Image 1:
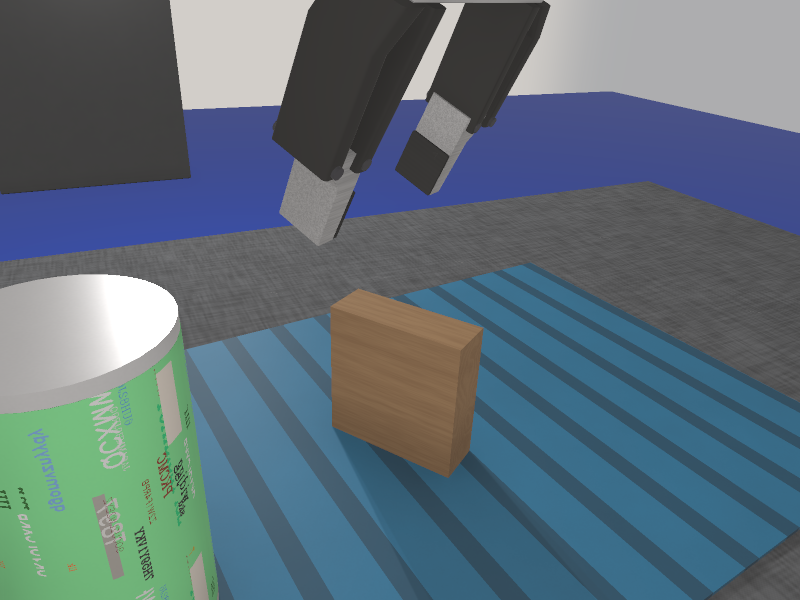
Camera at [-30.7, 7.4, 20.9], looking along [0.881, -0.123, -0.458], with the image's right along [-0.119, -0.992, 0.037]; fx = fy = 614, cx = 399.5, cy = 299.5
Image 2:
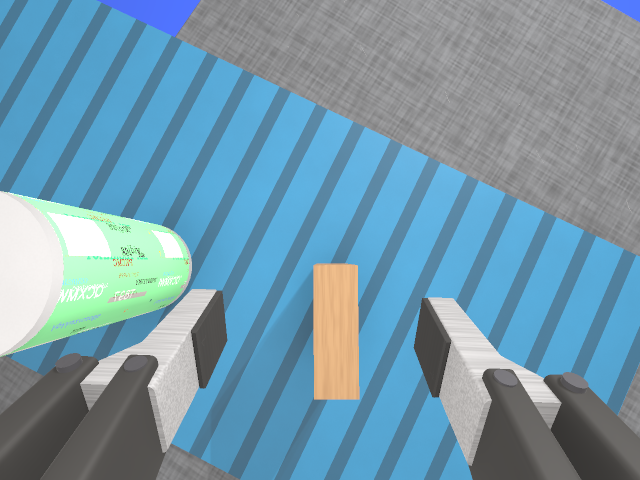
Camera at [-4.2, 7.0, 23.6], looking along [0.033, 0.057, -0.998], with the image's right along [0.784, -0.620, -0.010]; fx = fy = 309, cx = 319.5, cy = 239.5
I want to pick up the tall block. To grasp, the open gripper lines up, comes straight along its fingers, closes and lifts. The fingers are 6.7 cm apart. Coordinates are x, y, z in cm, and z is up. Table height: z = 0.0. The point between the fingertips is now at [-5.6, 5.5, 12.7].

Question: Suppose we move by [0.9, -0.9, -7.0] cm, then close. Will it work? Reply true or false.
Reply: true

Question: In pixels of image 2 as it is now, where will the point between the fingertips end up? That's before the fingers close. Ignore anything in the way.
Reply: [343, 298]

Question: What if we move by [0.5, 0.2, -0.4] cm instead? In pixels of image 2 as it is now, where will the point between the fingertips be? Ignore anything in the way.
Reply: [327, 305]

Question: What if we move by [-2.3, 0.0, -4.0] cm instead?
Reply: [284, 333]

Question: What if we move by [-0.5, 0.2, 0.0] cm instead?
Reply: [307, 323]

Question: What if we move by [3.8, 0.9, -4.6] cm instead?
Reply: [371, 240]
